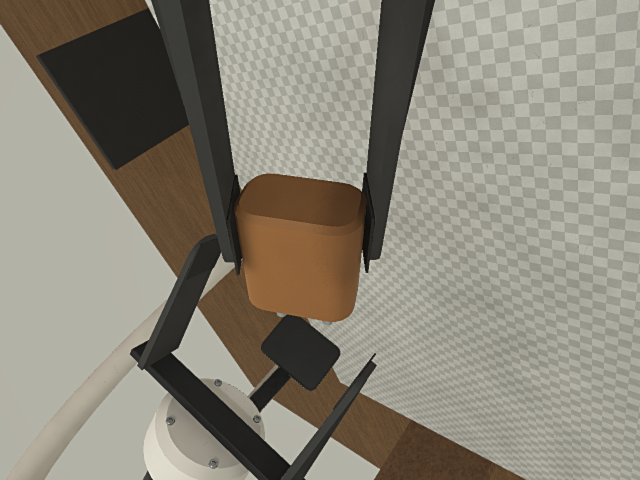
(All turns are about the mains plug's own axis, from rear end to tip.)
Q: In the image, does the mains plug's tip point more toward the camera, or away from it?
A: Away
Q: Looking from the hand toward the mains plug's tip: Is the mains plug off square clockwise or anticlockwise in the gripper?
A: Clockwise
